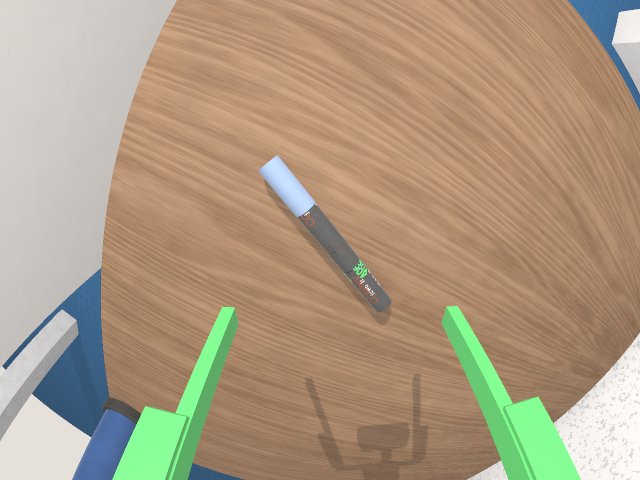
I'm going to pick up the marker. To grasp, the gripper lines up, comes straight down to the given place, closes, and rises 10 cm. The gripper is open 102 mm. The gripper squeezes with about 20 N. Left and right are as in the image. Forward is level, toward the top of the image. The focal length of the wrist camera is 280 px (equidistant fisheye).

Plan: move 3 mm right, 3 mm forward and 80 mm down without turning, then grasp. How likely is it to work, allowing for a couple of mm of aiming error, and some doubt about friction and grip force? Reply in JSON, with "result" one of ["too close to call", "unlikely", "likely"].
{"result": "likely"}

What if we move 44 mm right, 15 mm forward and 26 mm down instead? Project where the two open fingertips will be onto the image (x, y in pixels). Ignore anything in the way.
(327, 262) and (496, 261)

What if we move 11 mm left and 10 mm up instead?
(209, 326) and (428, 328)

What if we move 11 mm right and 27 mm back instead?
(264, 354) and (448, 350)

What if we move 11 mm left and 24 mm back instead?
(224, 348) and (413, 349)

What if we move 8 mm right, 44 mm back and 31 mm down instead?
(271, 337) and (423, 335)

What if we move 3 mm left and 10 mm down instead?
(235, 302) and (431, 302)

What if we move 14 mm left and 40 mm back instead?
(226, 366) and (403, 368)

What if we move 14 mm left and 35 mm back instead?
(224, 359) and (405, 362)
